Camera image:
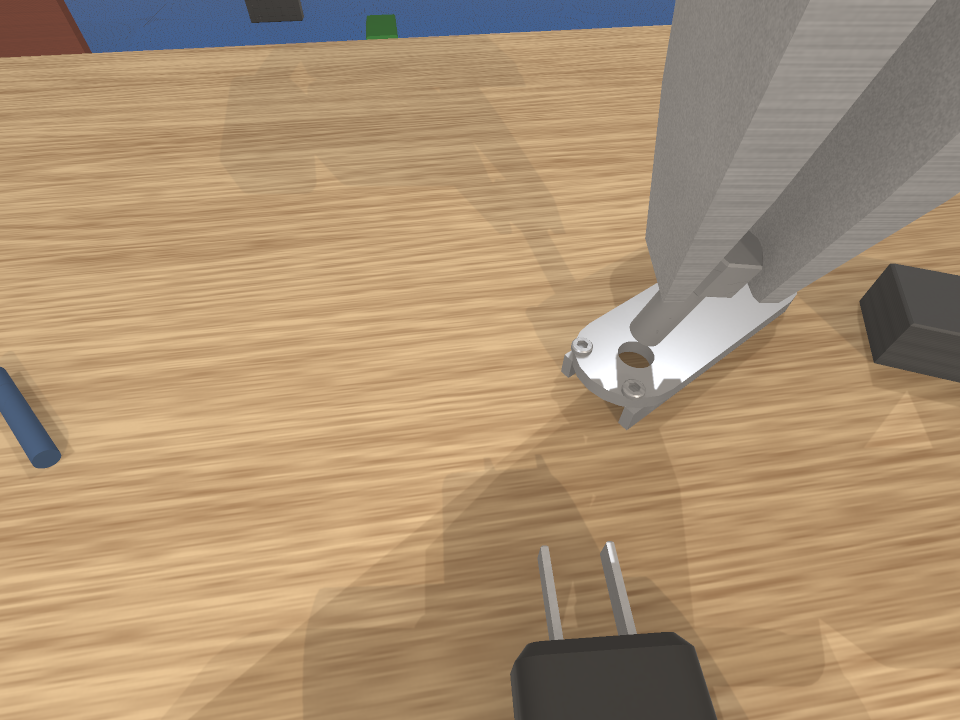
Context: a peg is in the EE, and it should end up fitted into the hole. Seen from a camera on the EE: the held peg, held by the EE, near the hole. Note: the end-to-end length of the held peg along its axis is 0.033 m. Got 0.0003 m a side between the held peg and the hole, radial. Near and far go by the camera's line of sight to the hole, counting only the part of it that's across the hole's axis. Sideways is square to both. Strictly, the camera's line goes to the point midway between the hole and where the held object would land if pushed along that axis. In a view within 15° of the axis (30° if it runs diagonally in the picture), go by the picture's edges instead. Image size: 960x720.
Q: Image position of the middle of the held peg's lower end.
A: [645, 332]

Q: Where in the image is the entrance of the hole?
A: [636, 354]

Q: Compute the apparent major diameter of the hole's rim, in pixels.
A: 37 px

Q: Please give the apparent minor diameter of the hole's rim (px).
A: 25 px

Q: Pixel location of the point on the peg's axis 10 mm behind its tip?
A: [667, 308]

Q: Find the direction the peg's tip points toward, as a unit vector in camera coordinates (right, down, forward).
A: [-0.23, 0.51, 0.83]

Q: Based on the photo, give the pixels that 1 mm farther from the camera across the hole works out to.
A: 2.7

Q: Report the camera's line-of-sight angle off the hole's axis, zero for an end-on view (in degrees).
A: 45 degrees

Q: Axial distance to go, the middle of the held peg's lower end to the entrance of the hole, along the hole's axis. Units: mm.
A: 6 mm

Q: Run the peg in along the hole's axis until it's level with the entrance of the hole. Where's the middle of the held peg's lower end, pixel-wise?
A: [638, 349]

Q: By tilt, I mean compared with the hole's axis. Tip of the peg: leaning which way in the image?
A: Left

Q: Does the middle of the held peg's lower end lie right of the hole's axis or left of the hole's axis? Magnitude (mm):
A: 0 mm

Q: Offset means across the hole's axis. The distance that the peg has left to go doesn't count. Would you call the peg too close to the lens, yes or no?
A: No

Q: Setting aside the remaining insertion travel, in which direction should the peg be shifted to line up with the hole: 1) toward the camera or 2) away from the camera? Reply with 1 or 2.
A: 1
